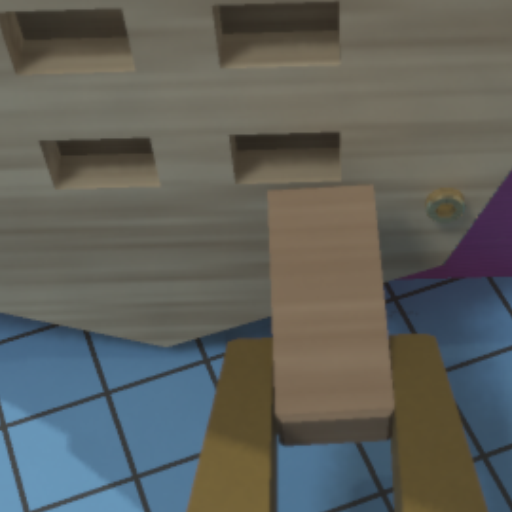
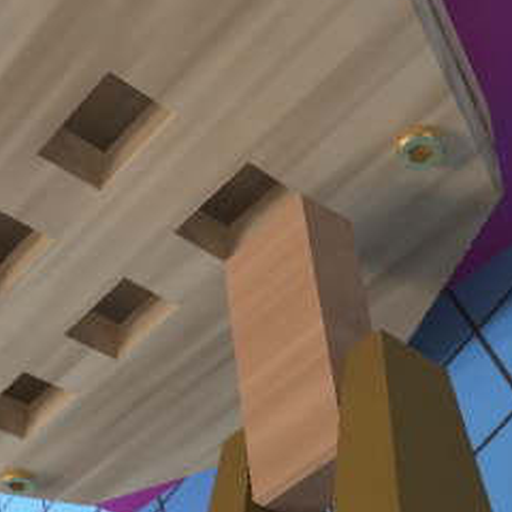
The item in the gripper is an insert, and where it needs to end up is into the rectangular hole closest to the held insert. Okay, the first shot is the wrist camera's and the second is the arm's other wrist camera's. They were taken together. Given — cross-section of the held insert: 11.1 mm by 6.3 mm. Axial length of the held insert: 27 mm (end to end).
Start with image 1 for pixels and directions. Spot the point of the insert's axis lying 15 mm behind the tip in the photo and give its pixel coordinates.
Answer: (328, 321)
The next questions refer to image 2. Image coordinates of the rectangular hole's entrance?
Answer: (237, 215)
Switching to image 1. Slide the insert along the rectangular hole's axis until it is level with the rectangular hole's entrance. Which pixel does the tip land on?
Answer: (320, 178)
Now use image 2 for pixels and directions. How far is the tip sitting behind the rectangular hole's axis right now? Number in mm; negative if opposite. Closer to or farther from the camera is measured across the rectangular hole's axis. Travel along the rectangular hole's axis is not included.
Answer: -0.8
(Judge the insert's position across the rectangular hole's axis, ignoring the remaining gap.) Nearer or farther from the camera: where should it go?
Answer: farther
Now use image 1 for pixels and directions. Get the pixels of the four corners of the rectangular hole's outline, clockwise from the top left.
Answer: (228, 135), (340, 131), (341, 180), (235, 184)
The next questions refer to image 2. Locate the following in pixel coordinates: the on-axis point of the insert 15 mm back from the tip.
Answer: (306, 366)
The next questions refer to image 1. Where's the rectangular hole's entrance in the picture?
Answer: (286, 158)
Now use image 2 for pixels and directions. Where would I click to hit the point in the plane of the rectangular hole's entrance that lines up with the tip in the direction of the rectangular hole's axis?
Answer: (284, 209)
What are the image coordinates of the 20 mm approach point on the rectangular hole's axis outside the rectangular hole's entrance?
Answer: (237, 379)
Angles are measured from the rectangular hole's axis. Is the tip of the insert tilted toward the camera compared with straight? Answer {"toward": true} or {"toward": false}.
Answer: {"toward": true}
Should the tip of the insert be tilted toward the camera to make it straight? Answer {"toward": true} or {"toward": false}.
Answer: {"toward": false}
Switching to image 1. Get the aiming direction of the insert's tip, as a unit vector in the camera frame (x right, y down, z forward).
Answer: [-0.05, -0.90, 0.44]
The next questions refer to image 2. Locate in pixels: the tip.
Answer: (285, 237)
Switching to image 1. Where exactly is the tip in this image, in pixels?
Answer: (320, 203)
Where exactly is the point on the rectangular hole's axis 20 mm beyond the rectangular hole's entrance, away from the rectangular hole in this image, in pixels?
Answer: (286, 304)
